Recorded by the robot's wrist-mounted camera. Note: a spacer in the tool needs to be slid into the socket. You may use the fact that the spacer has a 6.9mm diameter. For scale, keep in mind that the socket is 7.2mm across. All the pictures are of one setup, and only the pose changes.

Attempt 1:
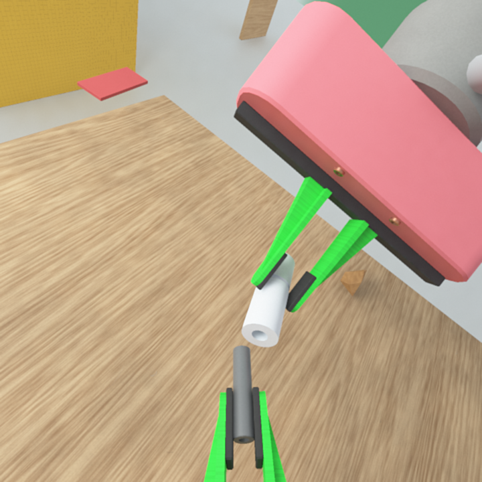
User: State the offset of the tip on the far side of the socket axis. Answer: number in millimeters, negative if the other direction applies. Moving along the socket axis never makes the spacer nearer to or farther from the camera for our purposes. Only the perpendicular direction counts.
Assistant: -3.3
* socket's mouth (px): (259, 335)
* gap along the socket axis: 11.3 mm

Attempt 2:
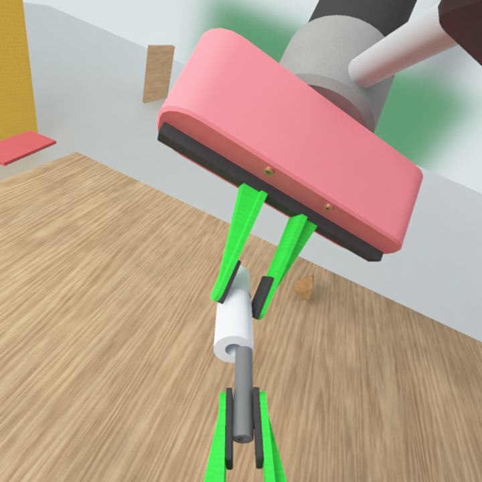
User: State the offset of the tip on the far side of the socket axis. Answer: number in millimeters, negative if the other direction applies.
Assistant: -0.5
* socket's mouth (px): (233, 349)
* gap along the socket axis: 1.1 mm

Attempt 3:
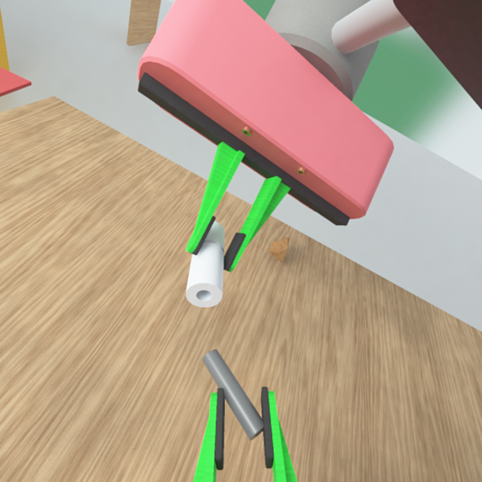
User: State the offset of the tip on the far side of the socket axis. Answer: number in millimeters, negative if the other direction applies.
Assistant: 3.6
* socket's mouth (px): (204, 295)
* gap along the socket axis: 26.8 mm

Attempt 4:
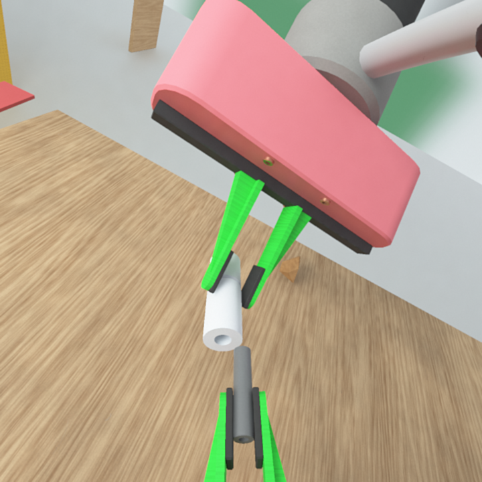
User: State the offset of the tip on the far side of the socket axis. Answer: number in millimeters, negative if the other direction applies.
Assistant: 0.0
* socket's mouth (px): (222, 339)
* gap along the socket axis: 5.0 mm

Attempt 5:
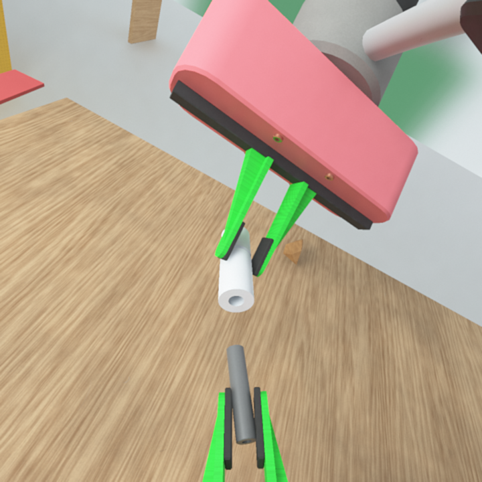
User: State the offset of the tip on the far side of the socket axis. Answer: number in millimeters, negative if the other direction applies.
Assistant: 1.2
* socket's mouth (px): (236, 301)
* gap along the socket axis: 23.4 mm

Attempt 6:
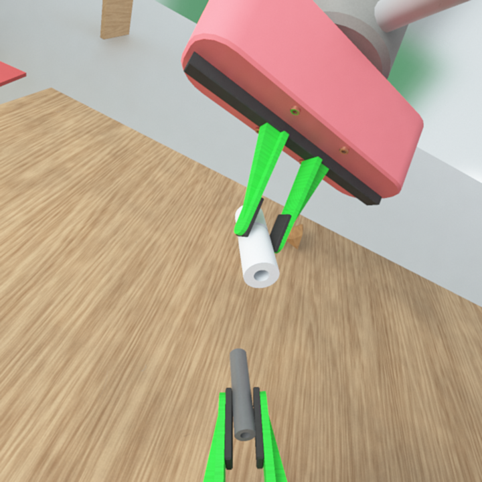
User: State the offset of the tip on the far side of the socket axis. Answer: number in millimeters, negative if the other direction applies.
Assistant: 13.4
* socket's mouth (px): (261, 275)
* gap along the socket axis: 28.6 mm

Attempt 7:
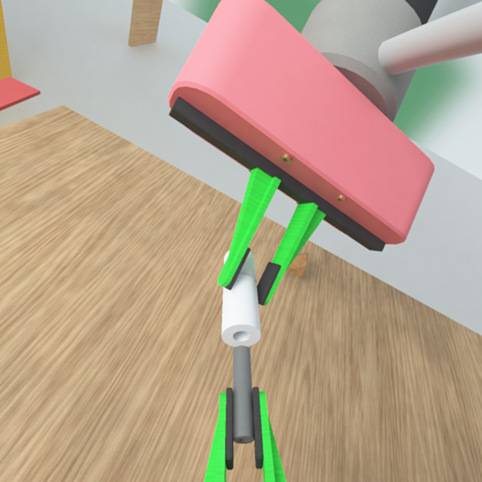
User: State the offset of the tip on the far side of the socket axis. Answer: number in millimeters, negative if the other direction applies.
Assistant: 0.0
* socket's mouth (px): (241, 336)
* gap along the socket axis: 6.5 mm

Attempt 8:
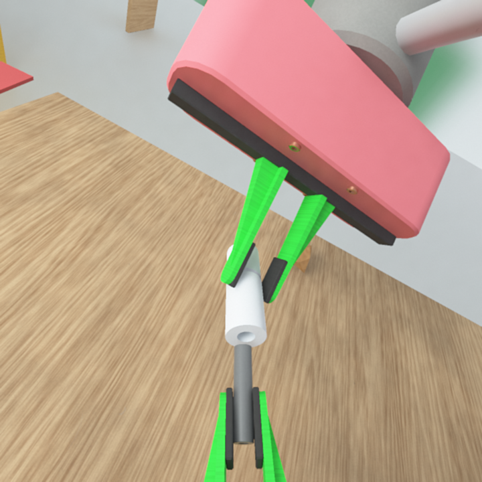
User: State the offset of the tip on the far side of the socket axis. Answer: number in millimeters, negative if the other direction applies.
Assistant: 2.7
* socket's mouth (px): (246, 336)
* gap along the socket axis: 2.9 mm
